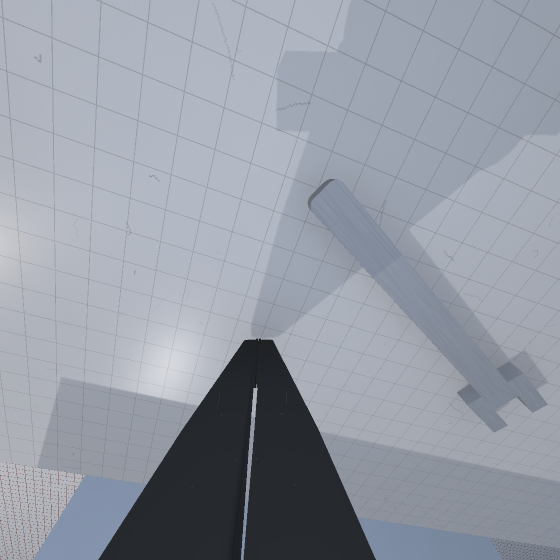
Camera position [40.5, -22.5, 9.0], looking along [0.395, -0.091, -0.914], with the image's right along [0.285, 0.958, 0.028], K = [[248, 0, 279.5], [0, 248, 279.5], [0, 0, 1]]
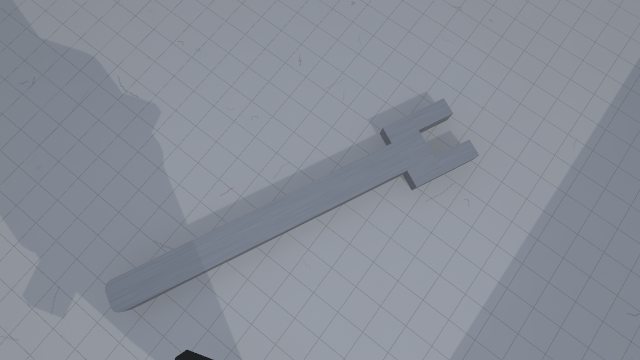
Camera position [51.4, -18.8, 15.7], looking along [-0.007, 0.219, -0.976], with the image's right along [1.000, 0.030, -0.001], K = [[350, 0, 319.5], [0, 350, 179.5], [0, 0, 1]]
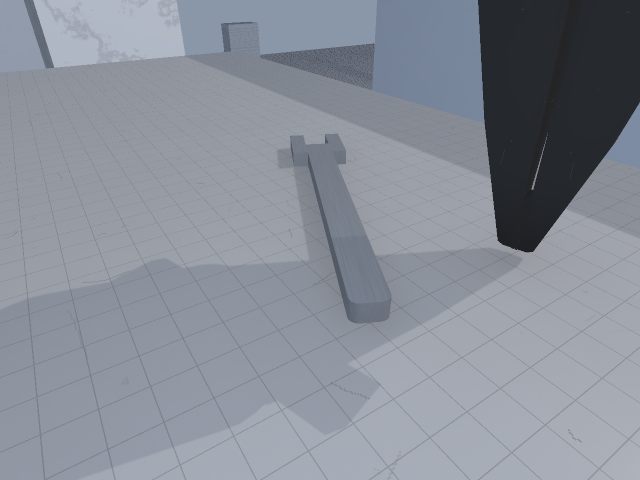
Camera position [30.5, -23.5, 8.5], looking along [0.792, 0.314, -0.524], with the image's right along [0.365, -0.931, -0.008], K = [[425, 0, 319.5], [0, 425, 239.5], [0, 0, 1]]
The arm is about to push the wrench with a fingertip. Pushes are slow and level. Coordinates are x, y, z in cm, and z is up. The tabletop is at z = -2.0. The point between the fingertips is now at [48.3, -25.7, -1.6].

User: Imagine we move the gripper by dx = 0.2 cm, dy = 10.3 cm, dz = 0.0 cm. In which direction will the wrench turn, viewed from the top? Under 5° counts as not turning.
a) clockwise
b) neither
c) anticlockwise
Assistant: a

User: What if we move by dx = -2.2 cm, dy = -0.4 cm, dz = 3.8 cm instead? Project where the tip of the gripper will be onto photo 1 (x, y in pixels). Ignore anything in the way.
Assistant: [223, 367]

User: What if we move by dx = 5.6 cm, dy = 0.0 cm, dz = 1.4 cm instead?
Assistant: [289, 436]
